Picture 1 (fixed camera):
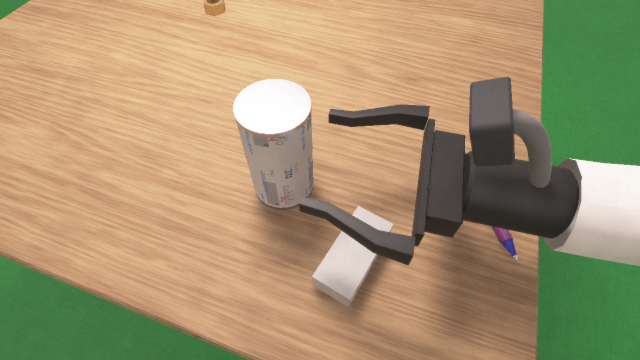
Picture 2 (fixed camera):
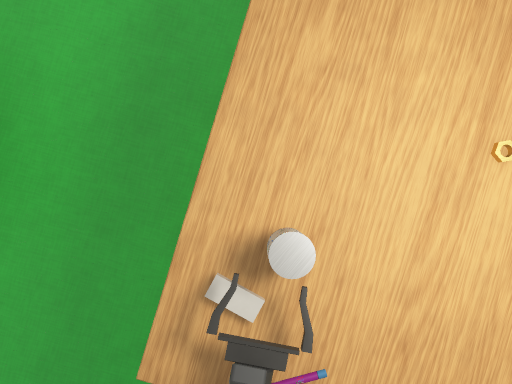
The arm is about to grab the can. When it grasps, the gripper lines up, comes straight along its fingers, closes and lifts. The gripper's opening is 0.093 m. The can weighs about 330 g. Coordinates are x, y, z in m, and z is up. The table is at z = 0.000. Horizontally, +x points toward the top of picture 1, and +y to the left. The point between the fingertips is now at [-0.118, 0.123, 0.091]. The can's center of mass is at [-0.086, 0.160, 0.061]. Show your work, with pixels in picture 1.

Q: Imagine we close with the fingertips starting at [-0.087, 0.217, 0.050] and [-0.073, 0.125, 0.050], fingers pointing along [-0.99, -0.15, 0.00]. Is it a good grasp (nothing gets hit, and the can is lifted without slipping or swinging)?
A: Open fingertips: [224, 157] and [315, 147]
Their height above the table: 0.050 m
Way in: clear.
The fingers overlap it by 0.025 m from their tips.
Width at the pads: 0.062 m
Once gripped, the pads press on it about 15° from head-on.
Weight: about 330 g
Center of mass: [279, 150]
The pads can hold that.
Answer: Yes
